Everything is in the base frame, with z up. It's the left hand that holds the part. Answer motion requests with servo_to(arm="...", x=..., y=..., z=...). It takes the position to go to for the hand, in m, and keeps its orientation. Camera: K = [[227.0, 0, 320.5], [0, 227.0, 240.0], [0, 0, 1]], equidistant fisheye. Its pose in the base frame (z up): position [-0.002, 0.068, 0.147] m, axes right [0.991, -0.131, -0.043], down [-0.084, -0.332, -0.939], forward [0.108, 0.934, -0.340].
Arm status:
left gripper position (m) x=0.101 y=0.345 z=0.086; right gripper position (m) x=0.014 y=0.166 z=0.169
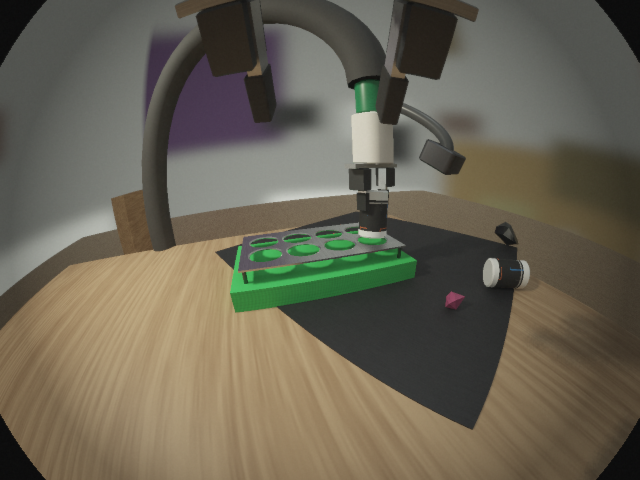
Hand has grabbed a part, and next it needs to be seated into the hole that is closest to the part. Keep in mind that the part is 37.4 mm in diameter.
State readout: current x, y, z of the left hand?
x=0.101 y=0.345 z=0.086
